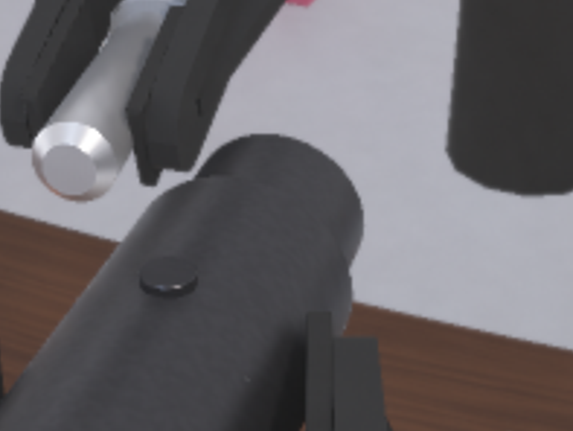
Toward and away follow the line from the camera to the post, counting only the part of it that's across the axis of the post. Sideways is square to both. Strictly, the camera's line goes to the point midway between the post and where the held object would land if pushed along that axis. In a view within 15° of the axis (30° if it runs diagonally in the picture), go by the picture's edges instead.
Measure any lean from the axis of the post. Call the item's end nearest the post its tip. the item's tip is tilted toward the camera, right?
yes
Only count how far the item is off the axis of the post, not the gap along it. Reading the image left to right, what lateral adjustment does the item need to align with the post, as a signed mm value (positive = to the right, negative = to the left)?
-22.4 mm
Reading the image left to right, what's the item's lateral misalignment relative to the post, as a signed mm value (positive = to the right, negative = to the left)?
+22.4 mm
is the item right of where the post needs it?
yes
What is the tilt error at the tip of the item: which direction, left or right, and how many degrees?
Right, 6°
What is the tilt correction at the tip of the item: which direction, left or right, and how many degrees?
Left, 6°
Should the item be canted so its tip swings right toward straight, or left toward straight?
Left
